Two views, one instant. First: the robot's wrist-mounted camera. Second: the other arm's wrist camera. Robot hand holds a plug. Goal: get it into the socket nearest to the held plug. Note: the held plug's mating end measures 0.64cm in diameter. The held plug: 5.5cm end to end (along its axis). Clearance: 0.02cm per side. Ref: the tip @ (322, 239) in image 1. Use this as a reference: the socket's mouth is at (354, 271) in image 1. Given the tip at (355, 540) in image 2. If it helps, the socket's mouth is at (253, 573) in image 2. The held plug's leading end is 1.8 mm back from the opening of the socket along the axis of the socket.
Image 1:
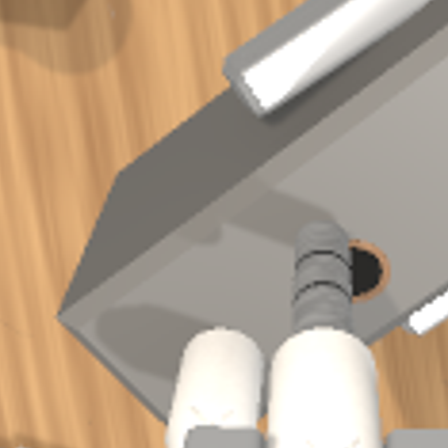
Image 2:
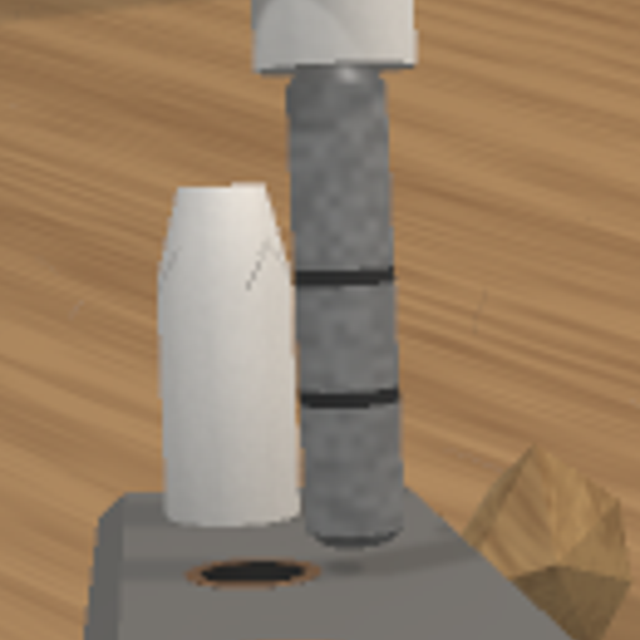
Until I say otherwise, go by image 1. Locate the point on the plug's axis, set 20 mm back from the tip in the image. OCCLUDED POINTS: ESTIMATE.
(322, 322)
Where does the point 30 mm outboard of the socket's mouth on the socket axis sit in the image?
(357, 406)
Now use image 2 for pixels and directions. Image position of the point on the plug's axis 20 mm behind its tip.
(342, 228)
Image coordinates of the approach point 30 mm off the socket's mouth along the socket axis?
(236, 101)
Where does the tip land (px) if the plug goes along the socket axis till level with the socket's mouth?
(356, 568)
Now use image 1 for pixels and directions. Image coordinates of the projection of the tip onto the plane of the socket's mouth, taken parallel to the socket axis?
(322, 233)
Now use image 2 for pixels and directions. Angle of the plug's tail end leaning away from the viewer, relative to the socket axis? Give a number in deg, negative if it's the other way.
-1
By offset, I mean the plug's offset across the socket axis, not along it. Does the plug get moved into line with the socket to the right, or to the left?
left
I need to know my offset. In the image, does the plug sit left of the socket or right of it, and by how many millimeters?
Right of it, 6.6 mm
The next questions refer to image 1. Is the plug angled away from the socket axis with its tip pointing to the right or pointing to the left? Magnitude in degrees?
1 deg left
